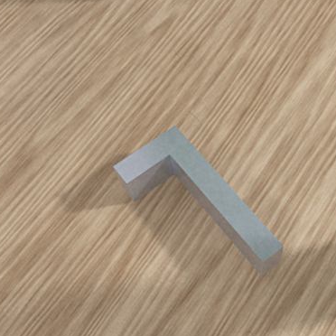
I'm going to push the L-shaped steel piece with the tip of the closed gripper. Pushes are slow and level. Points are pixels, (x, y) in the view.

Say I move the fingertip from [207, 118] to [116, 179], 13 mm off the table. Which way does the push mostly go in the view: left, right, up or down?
left

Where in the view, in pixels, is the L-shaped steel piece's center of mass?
[199, 192]

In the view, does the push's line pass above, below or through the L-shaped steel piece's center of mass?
Above it

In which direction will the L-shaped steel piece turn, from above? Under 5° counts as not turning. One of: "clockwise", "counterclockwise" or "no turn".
counterclockwise
